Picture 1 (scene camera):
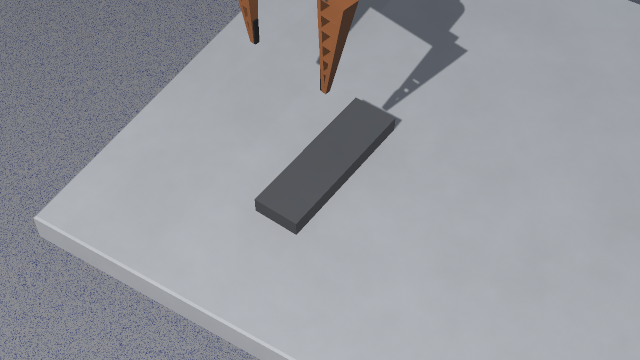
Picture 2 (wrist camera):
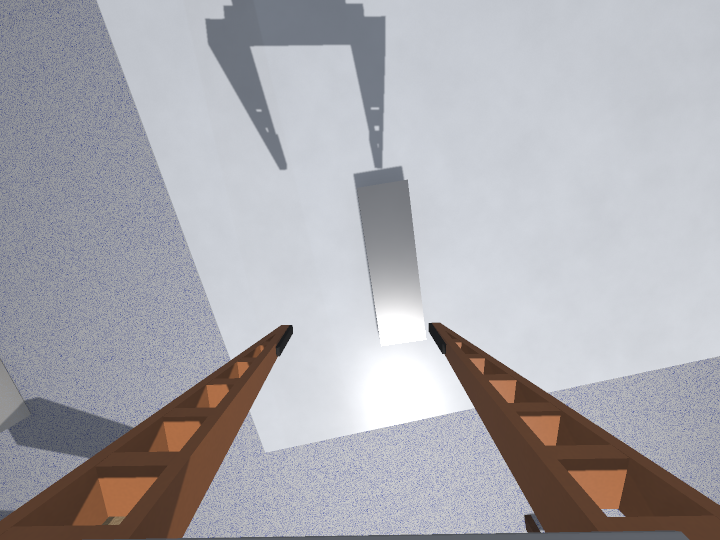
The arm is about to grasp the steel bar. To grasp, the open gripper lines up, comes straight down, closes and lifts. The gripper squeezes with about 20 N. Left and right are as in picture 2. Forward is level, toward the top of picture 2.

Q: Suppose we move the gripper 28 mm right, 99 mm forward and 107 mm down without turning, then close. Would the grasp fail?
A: Yes

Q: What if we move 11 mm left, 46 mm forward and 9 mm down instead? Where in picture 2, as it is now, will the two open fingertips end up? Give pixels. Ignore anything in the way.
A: (273, 242) and (408, 240)
